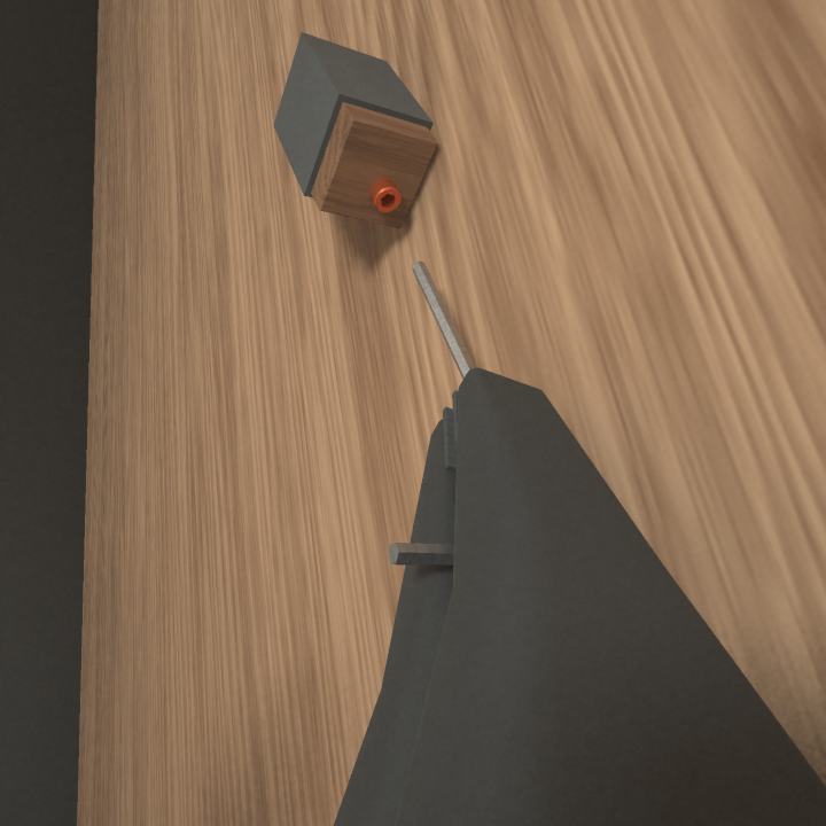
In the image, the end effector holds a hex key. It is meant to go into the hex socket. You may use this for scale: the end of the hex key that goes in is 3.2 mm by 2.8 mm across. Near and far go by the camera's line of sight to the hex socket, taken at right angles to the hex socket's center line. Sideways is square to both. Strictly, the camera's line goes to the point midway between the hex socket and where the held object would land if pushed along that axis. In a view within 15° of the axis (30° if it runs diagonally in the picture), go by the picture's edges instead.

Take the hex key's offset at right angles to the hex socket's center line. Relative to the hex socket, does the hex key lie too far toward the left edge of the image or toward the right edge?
It lies too far toward the left edge.
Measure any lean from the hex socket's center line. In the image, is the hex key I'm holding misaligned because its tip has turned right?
Yes
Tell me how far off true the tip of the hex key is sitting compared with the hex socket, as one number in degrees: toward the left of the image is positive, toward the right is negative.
-3°
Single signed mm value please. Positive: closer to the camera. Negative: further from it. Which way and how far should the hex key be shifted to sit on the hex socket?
1.5
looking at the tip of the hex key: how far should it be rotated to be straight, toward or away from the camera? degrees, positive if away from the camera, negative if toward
-2°
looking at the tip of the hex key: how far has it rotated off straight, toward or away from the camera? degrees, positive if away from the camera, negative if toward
+2°
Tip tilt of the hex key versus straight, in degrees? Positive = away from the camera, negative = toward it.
+2°
